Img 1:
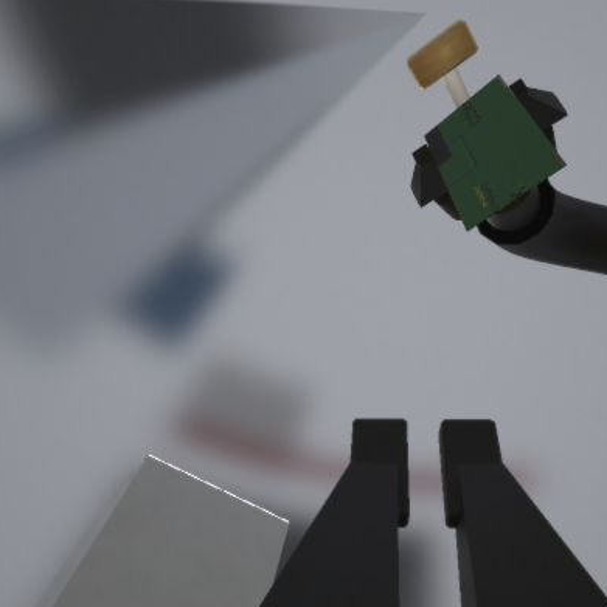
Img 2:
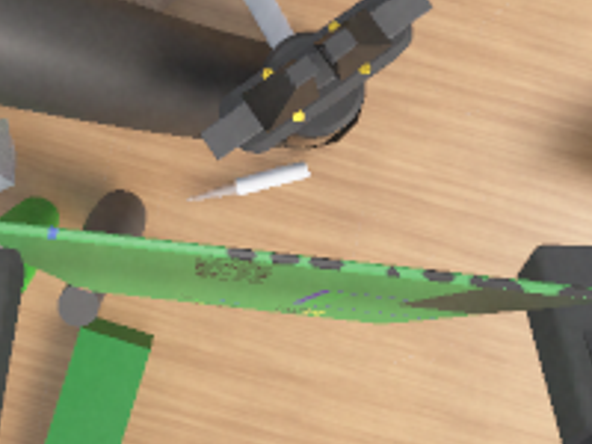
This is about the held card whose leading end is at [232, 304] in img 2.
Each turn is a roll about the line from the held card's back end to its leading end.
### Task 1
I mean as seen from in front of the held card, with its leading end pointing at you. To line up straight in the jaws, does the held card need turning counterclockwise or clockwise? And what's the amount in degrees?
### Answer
Clockwise, 6 degrees

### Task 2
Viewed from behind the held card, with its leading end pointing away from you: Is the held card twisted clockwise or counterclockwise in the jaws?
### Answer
Clockwise

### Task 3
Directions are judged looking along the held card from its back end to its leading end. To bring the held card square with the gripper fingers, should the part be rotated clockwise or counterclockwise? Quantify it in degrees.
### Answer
Counterclockwise, 6 degrees

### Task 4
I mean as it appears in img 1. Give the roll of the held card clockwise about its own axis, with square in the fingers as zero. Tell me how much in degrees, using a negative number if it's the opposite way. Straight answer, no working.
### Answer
-6
